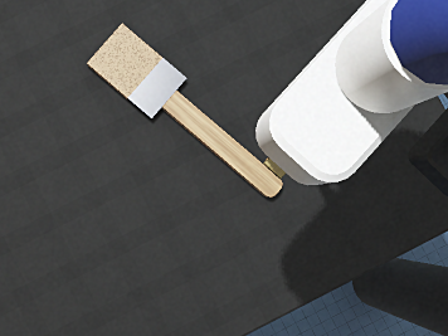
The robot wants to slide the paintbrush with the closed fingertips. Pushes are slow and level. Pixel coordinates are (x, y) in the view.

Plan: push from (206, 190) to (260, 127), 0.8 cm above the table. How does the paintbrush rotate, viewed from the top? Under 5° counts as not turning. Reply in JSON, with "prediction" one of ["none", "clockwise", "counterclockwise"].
{"prediction": "counterclockwise"}
